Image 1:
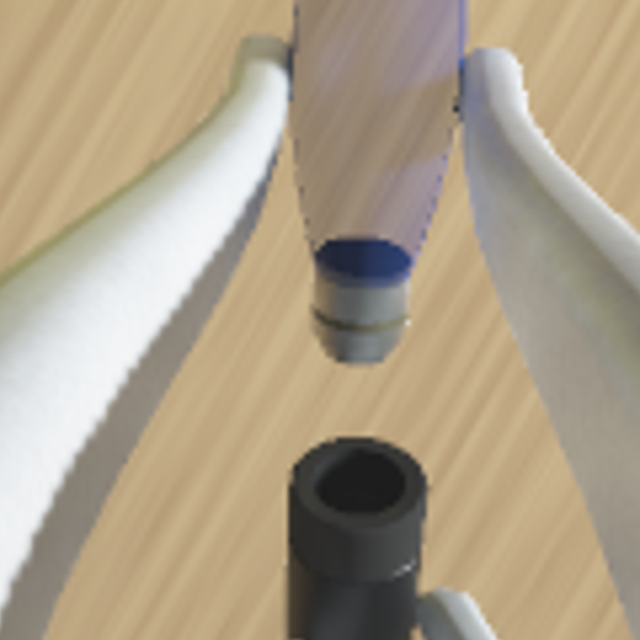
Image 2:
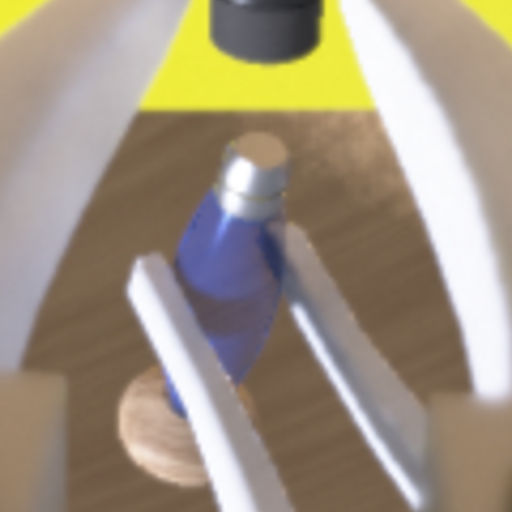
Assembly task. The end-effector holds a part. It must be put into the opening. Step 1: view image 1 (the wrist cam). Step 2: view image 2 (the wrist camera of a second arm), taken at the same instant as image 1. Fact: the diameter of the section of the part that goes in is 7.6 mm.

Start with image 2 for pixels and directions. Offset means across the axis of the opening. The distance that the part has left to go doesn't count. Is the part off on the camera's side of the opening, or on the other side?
the other side
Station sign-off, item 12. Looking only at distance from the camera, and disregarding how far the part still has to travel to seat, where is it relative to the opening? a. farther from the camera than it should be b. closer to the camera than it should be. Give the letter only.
a
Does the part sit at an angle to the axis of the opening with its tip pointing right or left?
Right
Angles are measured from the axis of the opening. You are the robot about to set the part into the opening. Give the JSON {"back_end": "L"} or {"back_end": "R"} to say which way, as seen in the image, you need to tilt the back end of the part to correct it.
{"back_end": "R"}
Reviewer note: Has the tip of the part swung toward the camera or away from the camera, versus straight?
The tip has swung 13.4° toward the camera.
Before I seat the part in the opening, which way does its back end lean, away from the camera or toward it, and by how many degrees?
Away from the camera, by 13.4 degrees.
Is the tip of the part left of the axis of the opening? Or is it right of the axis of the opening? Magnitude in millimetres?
0.2 mm right
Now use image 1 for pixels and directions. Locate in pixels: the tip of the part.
(356, 349)
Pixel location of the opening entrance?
(359, 481)
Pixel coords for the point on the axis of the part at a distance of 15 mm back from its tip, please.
(368, 178)
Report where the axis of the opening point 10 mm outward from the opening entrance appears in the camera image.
(364, 397)
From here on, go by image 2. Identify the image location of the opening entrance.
(264, 40)
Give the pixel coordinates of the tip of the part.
(260, 149)
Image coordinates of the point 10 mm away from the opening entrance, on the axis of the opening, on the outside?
(260, 123)
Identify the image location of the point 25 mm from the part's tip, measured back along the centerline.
(223, 293)
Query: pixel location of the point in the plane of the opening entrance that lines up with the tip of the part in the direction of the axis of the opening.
(266, 34)
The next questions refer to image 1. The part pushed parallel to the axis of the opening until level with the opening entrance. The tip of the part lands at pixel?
(349, 471)
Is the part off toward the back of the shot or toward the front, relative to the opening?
Toward the back
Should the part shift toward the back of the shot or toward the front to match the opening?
Toward the front
